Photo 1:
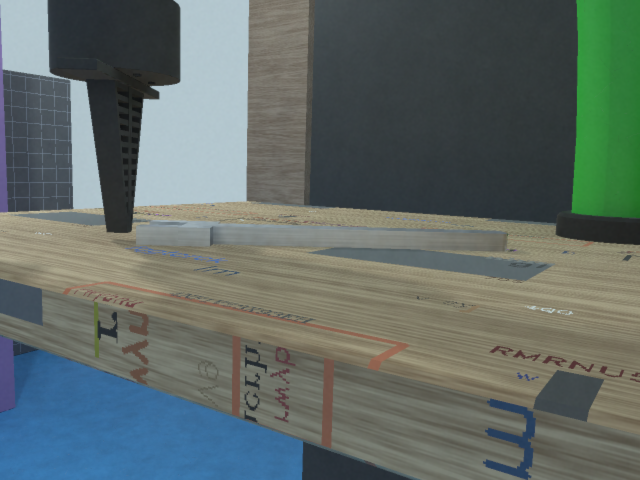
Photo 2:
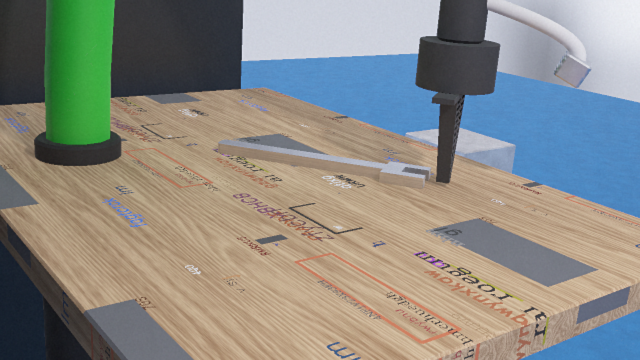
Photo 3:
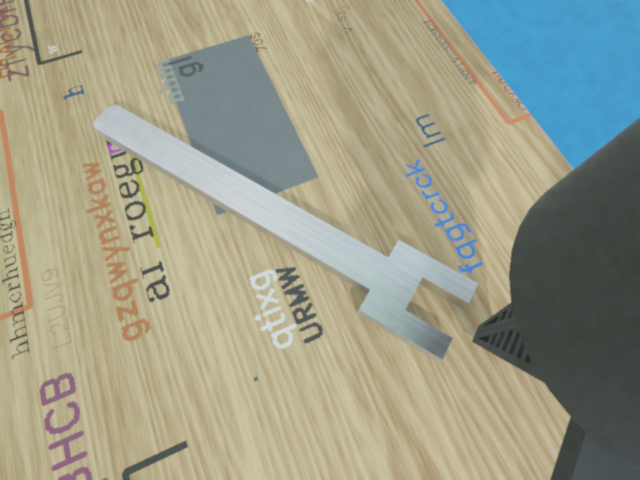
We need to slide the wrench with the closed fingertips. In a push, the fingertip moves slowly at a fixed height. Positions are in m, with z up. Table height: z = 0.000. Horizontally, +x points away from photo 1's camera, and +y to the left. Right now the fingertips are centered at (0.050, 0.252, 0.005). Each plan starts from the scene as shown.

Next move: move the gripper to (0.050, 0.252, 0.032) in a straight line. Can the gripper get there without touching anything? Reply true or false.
true

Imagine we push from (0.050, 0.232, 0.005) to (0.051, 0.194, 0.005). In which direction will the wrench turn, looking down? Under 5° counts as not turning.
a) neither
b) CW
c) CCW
a

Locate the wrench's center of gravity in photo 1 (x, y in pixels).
(309, 235)

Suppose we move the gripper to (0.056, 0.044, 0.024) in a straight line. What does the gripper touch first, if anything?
The wrench

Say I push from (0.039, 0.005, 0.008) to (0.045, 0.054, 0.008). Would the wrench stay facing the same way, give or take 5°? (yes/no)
yes

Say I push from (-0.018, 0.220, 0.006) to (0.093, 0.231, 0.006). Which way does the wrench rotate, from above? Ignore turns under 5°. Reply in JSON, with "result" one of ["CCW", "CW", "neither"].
{"result": "CW"}
